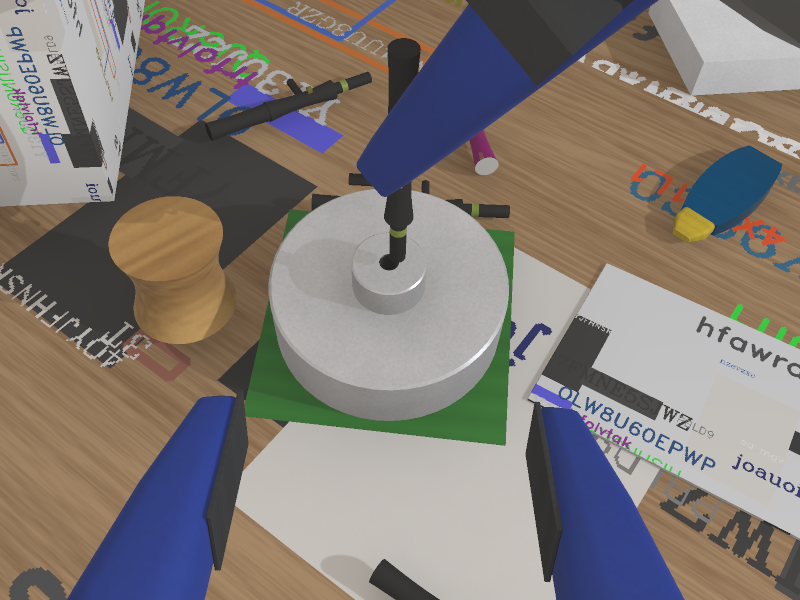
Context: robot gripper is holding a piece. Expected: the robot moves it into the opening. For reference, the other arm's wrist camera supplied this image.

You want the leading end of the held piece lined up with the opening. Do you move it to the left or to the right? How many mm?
Left, 2.0 mm
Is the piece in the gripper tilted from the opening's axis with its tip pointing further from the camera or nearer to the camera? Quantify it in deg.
Nearer, 4 degrees
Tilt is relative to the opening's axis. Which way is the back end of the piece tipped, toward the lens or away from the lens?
Away from the lens
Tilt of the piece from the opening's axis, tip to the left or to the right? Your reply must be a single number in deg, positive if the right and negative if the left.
0
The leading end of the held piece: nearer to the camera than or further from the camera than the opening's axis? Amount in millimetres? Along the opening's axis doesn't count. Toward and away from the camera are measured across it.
Nearer, 1.0 mm
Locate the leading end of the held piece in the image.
(397, 256)
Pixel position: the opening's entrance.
(389, 262)
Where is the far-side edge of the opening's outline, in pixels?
(389, 254)
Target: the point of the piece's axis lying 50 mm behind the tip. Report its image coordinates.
(402, 91)
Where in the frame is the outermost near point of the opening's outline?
(388, 269)
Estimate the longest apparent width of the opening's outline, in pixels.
18 px
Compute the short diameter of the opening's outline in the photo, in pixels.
15 px
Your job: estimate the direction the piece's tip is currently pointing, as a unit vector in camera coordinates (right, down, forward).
[-0.02, 0.59, 0.81]
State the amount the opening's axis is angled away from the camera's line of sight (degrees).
34 degrees
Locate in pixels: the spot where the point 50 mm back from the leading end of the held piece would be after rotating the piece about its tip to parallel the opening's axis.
(403, 105)
